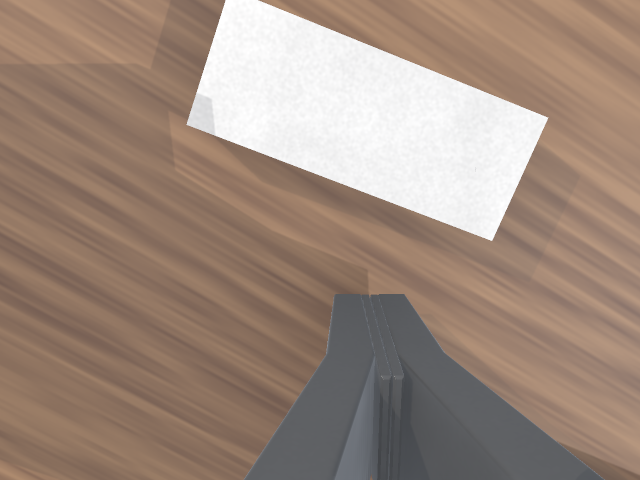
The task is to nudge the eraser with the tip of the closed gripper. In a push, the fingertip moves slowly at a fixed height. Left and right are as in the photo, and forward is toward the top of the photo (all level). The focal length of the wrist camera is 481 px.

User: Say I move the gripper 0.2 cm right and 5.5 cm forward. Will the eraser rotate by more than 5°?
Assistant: Yes.
